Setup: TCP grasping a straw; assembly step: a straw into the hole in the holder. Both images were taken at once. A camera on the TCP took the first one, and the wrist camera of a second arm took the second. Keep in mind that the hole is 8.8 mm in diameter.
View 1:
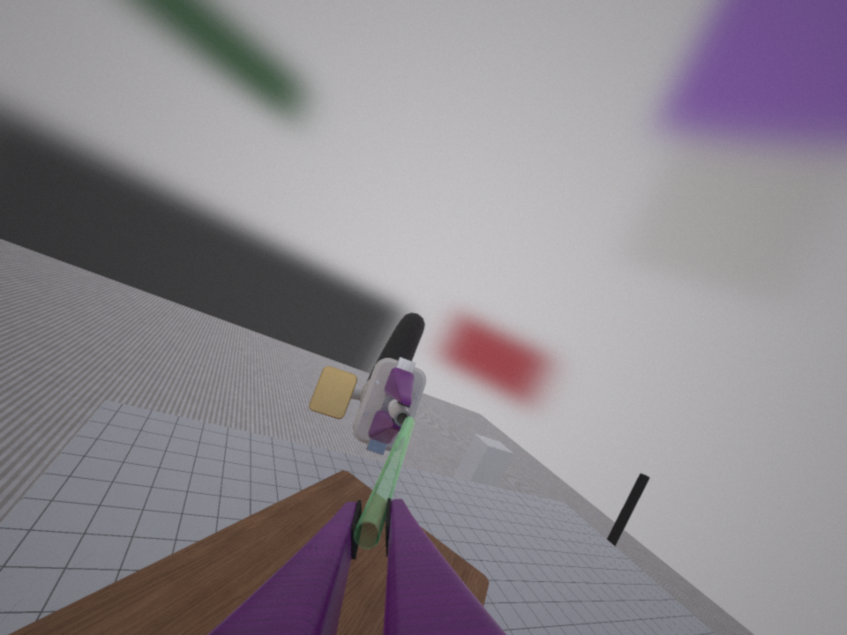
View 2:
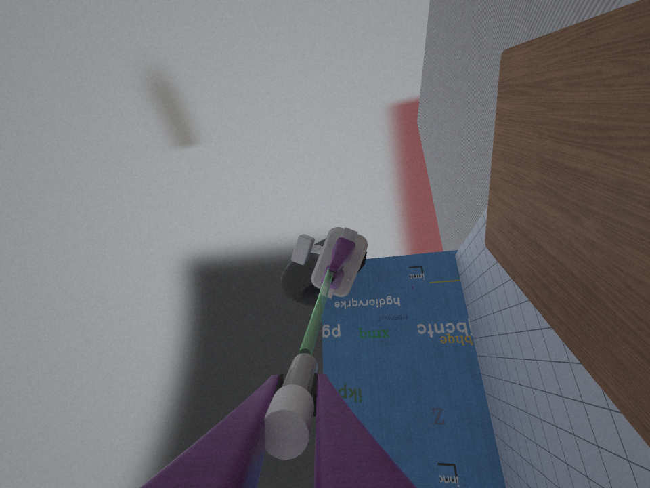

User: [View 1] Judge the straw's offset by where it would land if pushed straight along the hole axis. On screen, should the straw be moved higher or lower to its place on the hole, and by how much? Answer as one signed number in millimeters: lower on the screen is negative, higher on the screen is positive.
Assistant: -1.5 mm

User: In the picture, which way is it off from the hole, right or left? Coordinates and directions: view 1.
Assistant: right

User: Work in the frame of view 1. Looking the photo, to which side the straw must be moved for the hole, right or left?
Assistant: Left

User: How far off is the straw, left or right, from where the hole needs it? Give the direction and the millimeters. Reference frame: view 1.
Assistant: 3.0 mm right

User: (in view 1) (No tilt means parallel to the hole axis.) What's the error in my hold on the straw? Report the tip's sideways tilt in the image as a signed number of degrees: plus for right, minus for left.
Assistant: 11.8°
